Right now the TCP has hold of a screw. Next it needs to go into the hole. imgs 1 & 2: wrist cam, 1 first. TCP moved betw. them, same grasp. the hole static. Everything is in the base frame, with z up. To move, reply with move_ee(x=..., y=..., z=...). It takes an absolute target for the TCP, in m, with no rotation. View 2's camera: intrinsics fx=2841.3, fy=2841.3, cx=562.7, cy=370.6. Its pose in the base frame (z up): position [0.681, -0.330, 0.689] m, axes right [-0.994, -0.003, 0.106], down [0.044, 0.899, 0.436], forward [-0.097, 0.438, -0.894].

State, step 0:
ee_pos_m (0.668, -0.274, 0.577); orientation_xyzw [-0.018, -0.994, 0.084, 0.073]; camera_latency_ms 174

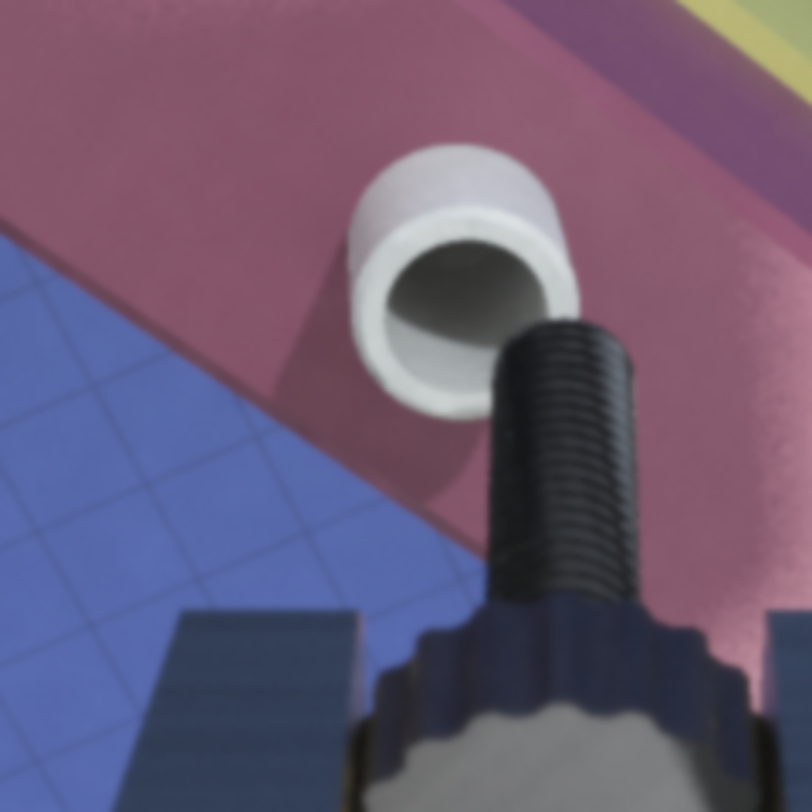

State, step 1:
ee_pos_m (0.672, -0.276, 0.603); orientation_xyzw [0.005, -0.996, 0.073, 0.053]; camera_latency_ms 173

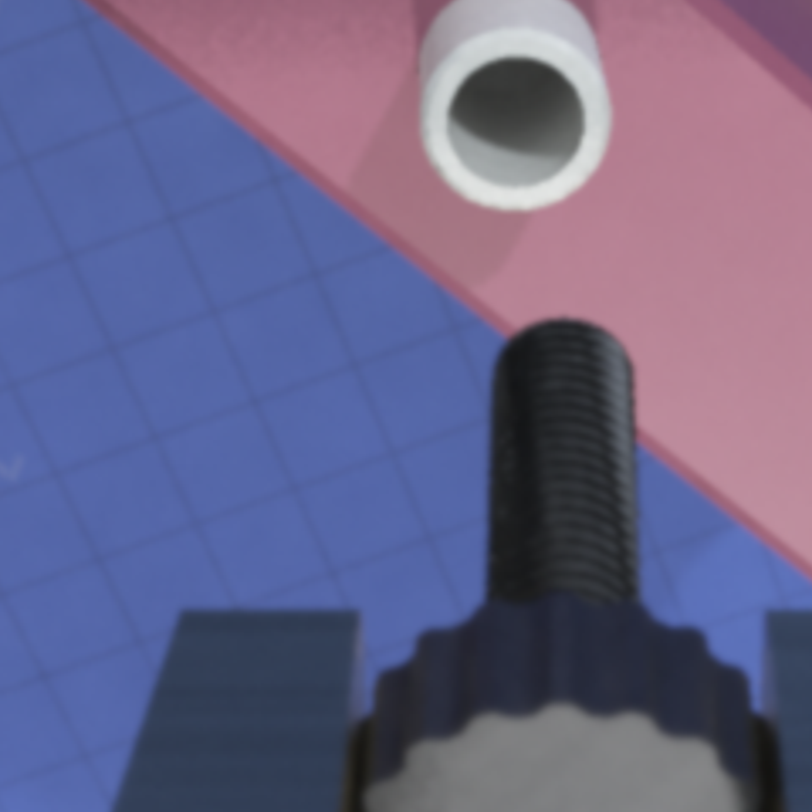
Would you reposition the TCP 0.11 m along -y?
move_ee(x=0.672, y=-0.386, z=0.603)
